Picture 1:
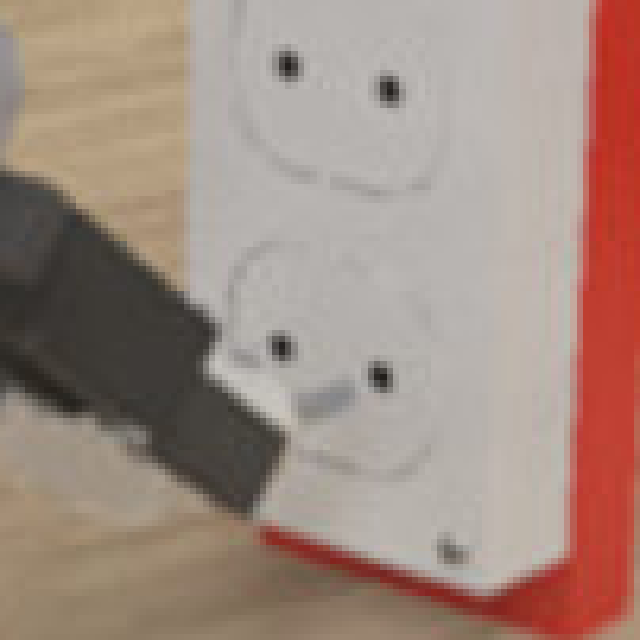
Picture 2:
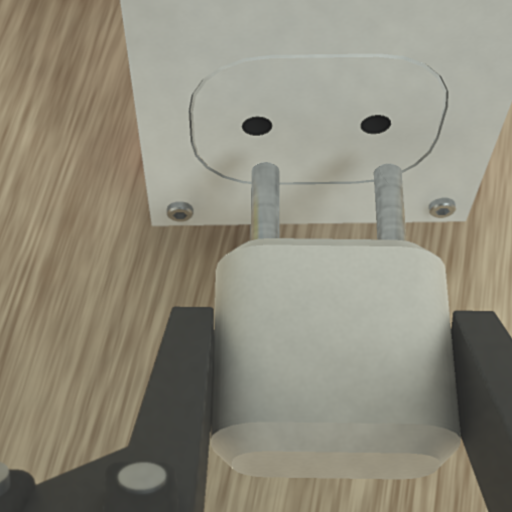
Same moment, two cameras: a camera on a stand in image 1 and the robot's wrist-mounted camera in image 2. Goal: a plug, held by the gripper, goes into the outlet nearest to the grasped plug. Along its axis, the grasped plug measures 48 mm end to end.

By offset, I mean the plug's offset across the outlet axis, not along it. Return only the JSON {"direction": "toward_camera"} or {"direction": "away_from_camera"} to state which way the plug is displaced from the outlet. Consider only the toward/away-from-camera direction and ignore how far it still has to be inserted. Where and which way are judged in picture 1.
{"direction": "toward_camera"}
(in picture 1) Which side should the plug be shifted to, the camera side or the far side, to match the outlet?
The far side, 1.0 mm.
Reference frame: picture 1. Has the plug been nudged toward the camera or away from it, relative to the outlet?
Toward it
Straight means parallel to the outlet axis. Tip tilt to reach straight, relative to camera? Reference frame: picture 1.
2° away from the camera.
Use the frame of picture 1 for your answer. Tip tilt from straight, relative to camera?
2° toward the camera.
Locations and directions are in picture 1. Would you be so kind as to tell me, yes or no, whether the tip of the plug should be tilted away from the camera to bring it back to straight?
Yes
